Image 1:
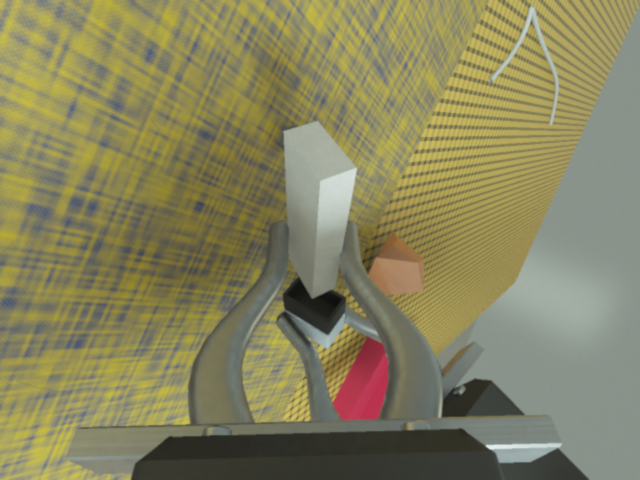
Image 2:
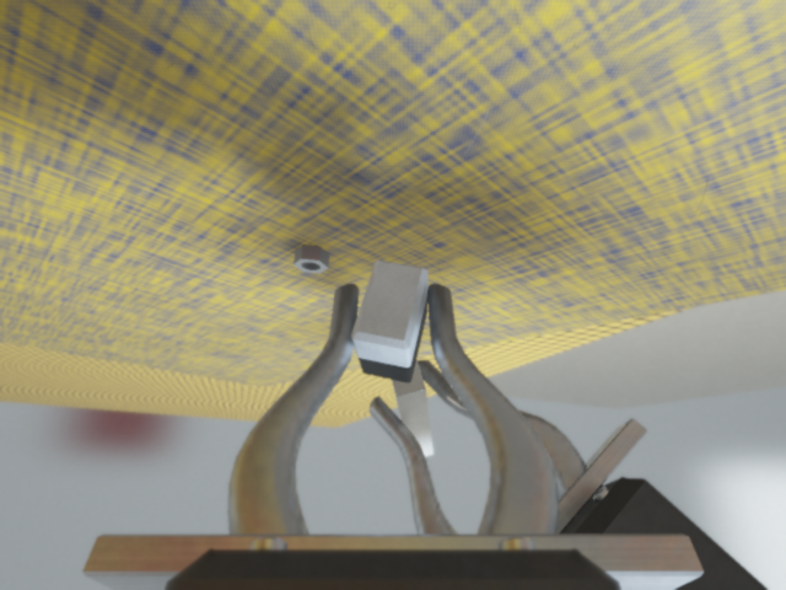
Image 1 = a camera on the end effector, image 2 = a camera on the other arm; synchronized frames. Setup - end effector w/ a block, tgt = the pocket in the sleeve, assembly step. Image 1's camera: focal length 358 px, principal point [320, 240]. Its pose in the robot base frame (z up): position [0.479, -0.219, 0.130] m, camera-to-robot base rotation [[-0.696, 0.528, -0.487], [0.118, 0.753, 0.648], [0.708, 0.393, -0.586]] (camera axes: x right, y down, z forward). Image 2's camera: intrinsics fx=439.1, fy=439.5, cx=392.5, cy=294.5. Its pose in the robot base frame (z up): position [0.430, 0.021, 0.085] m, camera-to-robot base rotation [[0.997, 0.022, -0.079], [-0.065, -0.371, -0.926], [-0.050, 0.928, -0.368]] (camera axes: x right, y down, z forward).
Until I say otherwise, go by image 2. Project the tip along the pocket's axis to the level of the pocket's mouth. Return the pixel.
[401, 342]
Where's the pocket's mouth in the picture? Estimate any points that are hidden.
[395, 340]
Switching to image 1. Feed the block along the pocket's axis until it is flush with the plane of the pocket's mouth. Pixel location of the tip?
[312, 300]
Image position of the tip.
[311, 272]
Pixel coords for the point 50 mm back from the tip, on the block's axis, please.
[317, 178]
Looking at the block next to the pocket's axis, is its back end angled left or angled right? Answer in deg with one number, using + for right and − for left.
2
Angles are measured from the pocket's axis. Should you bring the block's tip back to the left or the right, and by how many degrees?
The right, 2°
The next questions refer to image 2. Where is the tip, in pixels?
[404, 367]
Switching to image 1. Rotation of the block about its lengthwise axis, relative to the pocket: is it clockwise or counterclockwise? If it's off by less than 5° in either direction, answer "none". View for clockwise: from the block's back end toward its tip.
clockwise
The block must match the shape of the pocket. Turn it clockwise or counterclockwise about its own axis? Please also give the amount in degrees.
counterclockwise, 27°
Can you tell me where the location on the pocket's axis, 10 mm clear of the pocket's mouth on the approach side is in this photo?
[314, 282]
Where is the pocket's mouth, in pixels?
[314, 296]
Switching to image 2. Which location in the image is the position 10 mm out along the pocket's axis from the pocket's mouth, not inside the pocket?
[397, 354]
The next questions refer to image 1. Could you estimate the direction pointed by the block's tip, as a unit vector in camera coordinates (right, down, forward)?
[-0.05, 0.57, 0.82]
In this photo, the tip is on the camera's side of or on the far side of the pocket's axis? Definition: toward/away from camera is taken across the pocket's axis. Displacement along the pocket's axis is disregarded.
camera's side
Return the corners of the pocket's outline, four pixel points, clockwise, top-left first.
[302, 276], [342, 298], [327, 319], [286, 294]
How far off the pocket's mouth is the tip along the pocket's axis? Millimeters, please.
19 mm
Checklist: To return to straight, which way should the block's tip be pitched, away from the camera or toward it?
The tip should be pitched 8° toward the camera.
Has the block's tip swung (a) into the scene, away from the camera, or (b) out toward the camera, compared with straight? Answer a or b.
a
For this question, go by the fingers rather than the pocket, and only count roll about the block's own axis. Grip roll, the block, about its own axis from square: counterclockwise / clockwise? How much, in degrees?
counterclockwise, 27°
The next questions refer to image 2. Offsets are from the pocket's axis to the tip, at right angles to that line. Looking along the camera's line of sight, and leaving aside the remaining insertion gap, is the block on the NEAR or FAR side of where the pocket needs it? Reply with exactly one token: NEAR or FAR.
NEAR
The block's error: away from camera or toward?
Toward the camera.
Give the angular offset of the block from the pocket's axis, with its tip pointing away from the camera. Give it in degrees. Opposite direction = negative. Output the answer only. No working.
8
